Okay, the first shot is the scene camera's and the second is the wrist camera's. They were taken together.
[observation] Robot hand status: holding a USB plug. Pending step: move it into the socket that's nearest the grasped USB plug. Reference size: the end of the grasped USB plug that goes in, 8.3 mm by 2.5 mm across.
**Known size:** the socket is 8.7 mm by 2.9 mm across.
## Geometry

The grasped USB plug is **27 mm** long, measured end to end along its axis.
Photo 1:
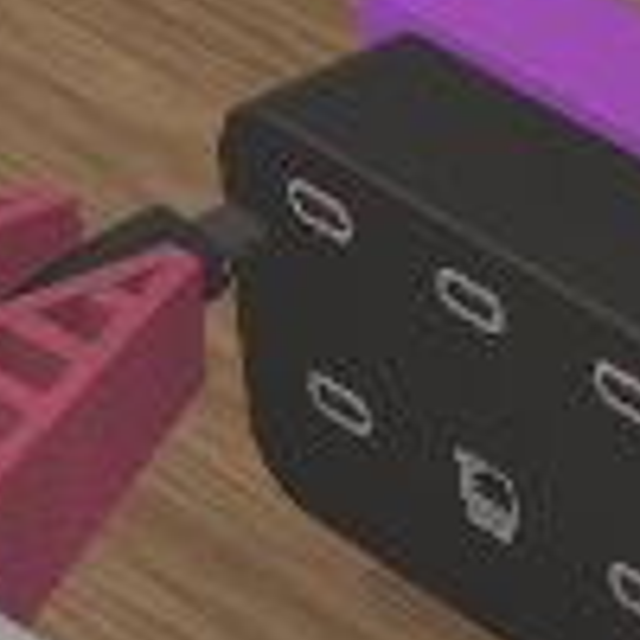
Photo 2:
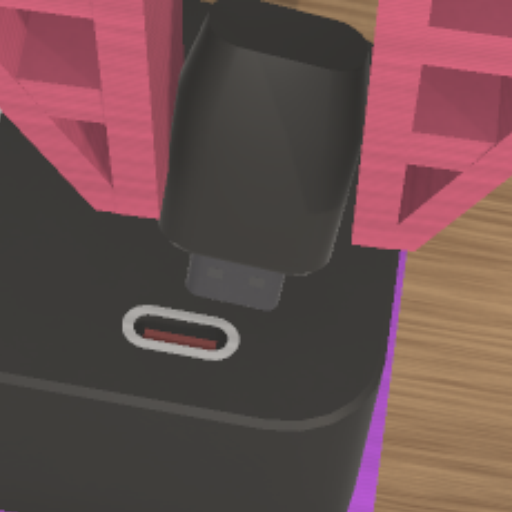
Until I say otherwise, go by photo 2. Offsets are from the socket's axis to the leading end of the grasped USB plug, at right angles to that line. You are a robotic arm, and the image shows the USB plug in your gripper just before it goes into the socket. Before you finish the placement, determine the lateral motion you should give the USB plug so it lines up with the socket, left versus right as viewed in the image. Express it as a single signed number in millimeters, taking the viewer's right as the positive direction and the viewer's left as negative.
-4.3 mm
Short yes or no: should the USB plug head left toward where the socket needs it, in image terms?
Yes
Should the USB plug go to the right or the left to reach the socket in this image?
The left
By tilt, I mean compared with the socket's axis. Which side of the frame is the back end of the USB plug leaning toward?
Right
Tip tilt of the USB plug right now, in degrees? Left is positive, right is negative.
+5°
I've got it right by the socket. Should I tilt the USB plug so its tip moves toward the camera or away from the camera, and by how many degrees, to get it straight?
Tip away from the camera, 6°
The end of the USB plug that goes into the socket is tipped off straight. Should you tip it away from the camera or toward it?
away
